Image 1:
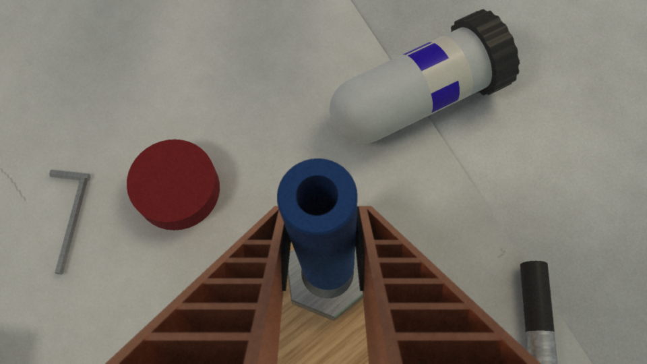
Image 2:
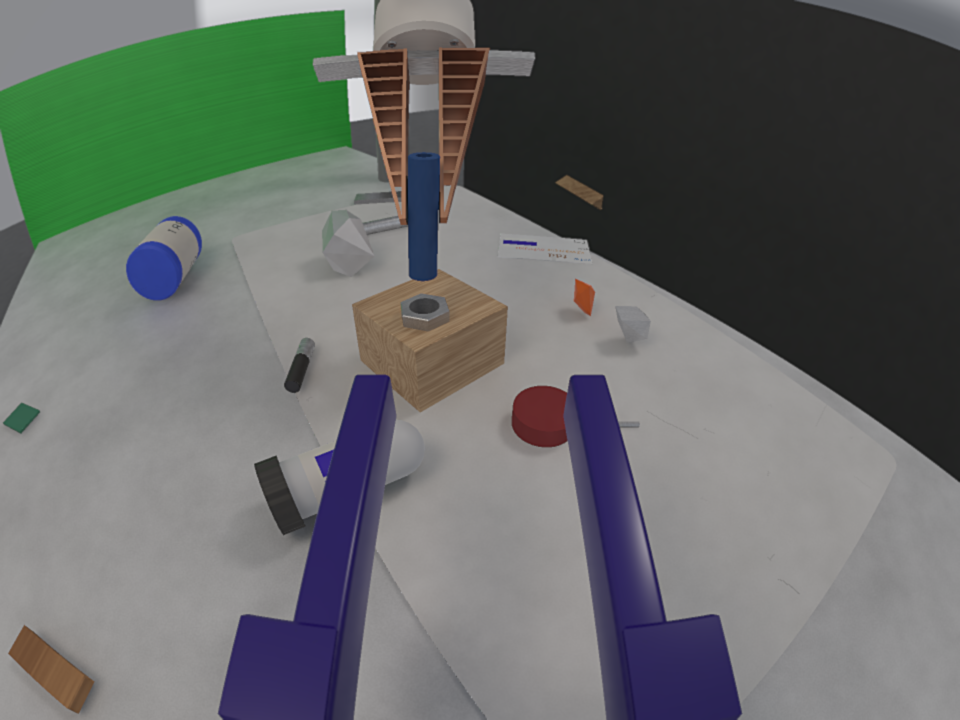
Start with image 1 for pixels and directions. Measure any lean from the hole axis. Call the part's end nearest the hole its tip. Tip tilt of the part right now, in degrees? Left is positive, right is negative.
-2.3°
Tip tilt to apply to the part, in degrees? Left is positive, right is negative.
+2.3°
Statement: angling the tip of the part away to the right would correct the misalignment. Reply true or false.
false
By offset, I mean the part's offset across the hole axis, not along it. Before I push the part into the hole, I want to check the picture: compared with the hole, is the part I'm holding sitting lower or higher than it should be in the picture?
lower
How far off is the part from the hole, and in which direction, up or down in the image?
1.3 mm down
